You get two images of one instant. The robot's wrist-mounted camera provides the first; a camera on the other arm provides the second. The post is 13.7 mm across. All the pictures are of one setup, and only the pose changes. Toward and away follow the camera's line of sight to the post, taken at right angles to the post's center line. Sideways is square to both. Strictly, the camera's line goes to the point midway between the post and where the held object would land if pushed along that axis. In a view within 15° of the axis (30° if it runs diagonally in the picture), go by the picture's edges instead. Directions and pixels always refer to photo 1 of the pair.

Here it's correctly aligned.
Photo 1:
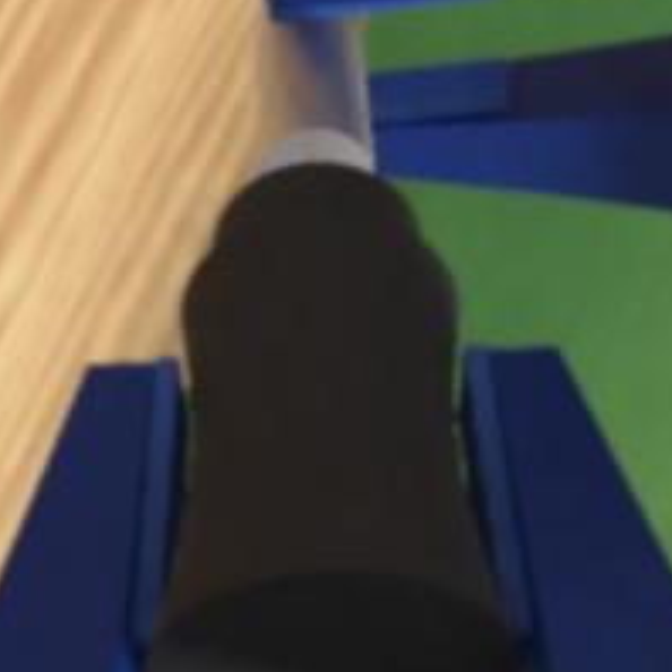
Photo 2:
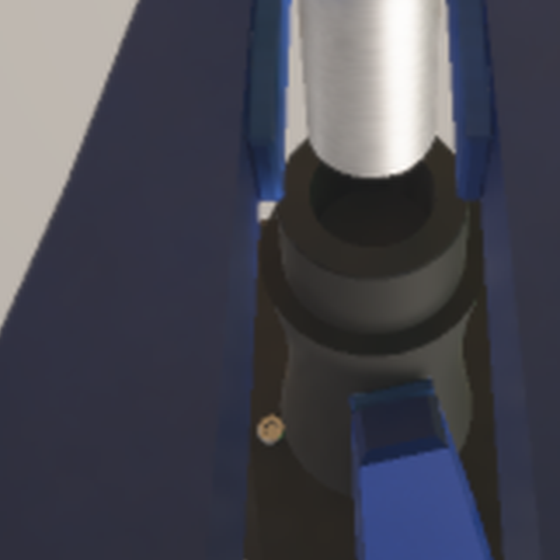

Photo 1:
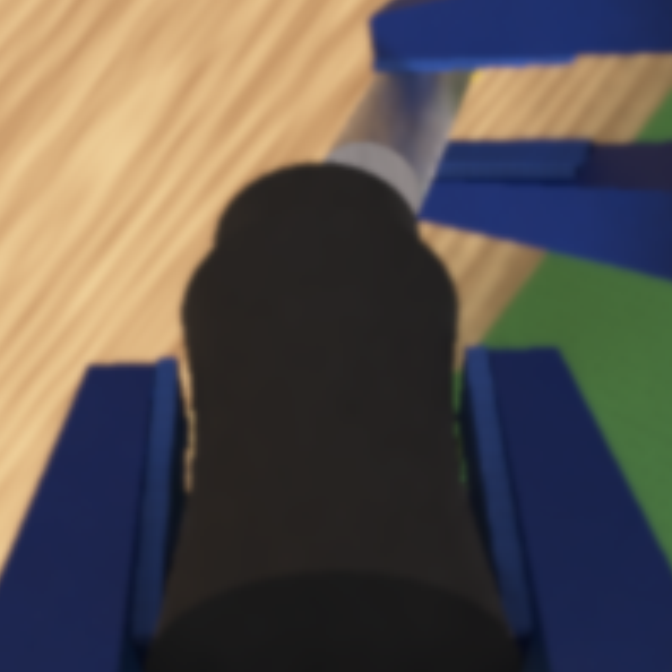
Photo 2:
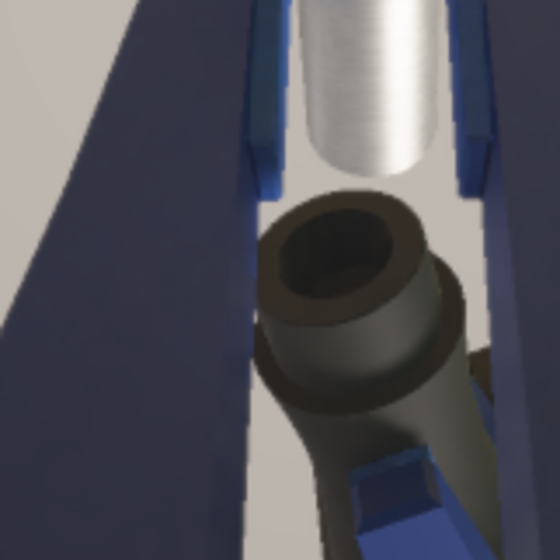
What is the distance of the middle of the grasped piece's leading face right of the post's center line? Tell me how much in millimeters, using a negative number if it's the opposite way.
-2.1

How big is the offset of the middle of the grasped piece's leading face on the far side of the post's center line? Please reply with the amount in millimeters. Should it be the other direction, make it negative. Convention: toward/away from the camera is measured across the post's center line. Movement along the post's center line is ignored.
-4.2

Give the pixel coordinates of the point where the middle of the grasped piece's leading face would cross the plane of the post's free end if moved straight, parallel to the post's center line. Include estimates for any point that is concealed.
[365, 159]

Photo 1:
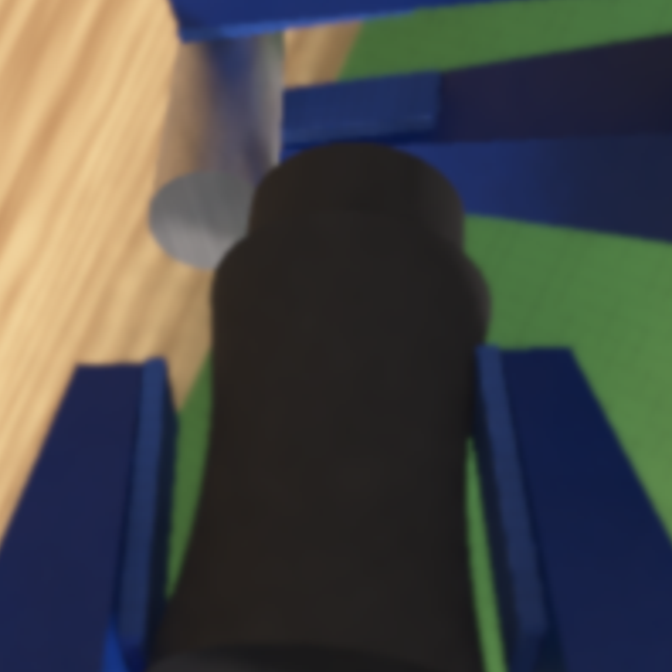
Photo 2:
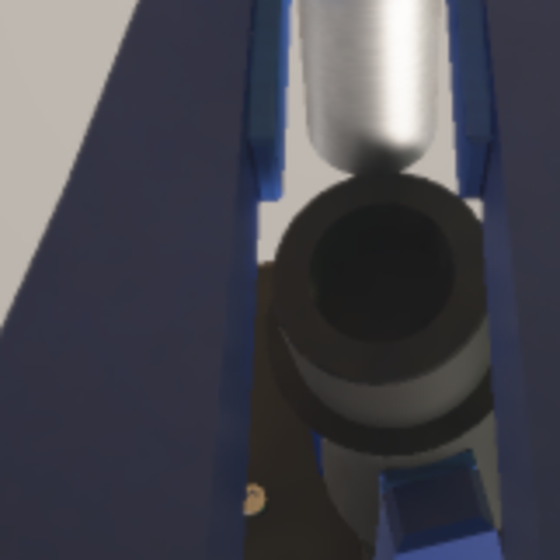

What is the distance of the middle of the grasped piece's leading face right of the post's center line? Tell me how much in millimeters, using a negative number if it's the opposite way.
15.3

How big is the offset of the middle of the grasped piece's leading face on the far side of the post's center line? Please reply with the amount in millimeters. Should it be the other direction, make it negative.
-3.8

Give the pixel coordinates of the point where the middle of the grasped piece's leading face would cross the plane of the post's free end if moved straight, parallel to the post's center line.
[356, 202]

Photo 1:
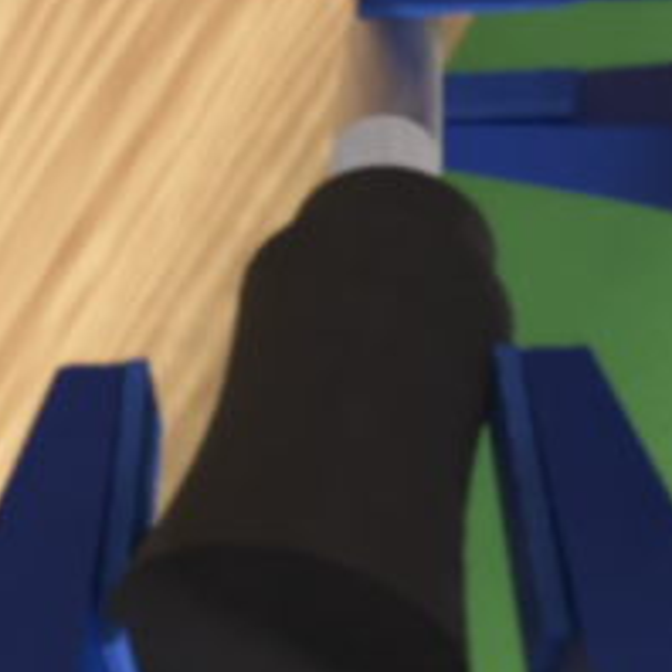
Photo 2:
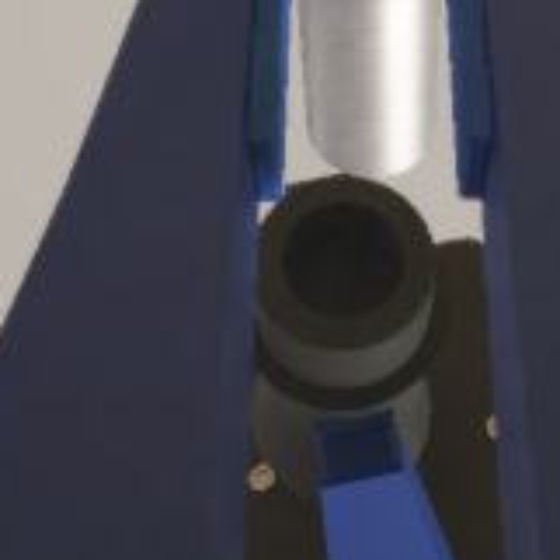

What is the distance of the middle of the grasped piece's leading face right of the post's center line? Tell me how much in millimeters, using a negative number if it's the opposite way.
1.3

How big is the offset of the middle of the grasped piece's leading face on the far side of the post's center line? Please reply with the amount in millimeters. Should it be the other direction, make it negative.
-3.9

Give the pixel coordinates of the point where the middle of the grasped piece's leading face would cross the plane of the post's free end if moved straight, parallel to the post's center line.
[397, 138]

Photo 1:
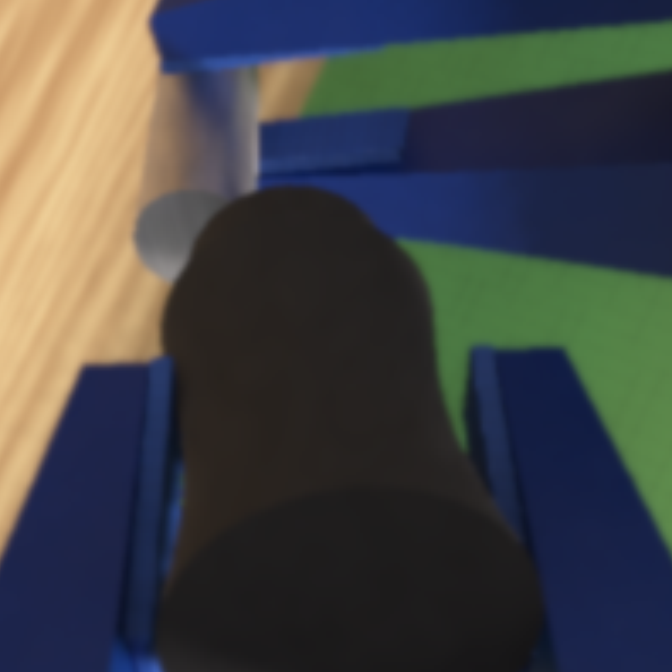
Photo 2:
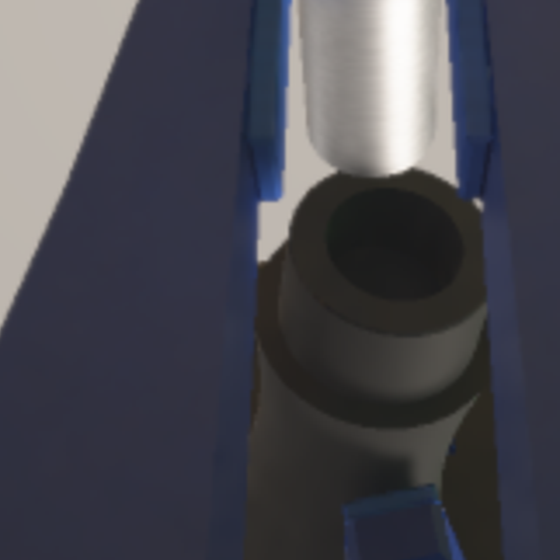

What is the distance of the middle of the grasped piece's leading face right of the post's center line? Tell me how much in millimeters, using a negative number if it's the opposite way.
10.5

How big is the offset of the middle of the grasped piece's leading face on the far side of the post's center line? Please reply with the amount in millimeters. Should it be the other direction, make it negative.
-0.6

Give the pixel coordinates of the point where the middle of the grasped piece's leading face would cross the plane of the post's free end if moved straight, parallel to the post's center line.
[287, 240]

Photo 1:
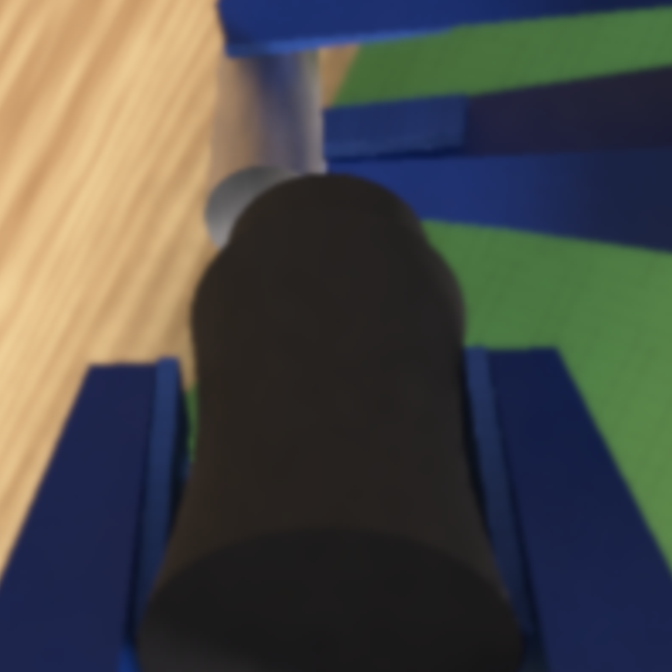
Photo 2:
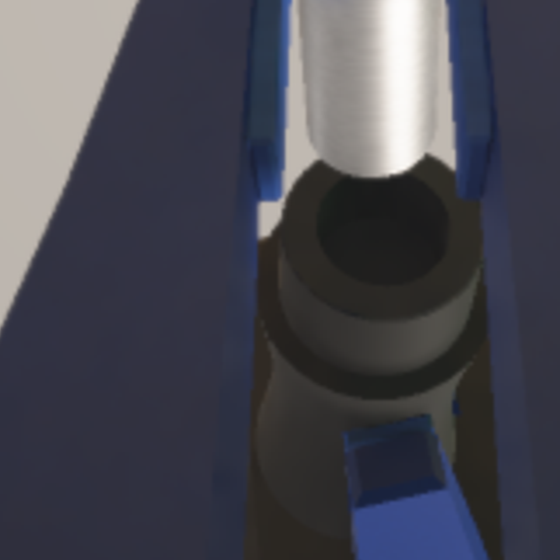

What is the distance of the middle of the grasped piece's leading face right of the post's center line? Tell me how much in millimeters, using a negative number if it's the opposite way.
6.8

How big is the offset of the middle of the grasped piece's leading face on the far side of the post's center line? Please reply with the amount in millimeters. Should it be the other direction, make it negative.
-0.2

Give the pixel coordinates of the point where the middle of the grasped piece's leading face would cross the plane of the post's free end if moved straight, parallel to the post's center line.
[325, 215]
